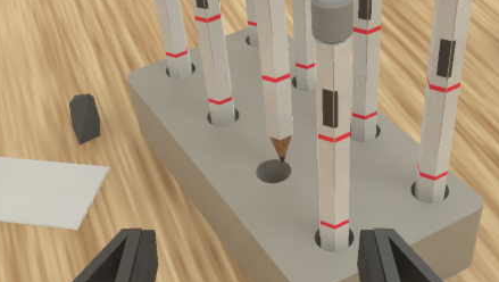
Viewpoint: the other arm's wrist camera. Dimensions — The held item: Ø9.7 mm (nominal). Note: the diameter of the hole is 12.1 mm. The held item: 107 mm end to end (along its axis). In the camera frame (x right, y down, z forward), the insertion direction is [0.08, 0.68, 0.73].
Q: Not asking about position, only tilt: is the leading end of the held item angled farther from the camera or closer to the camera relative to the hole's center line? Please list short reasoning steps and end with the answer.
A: If it were straight, the held item would be seen about 49° from end-on
It's seen about 50° from end-on
Its tail end leans 50 - 49 = 1° farther from the camera, so its leading end points closer to the camera
Answer: Closer
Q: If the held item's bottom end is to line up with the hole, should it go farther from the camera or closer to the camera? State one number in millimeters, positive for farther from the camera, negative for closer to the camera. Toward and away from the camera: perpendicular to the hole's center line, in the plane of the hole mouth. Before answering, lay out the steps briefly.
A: Leading end at (282, 161), hole at (273, 171)
Gap along the axis ≈ 2.1 mm
Pushed straight in, it lands at (283, 166)
Its miss has a component of 4.2 px farther from the camera
Scale that way ≈ 1.96 px/mm
Offset = 4.2 / 1.96 = 2.1 mm
Answer: -2.1
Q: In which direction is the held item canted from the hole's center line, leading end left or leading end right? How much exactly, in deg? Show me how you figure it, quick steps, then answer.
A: Leading end at (282, 161)
50 mm back along its center line: (272, 28)
If it were straight, that would be at (272, 30)
The difference has a component of 0.2 px left
At about 3.46 px/mm, that's 0.2 / 3.46 = 0.1 mm
Its tail end leans asin(0.1 / 50) = 0° that way
Answer: 0°
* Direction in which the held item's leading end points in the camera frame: [0.08, 0.70, 0.71]
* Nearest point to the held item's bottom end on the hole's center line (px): (273, 166)
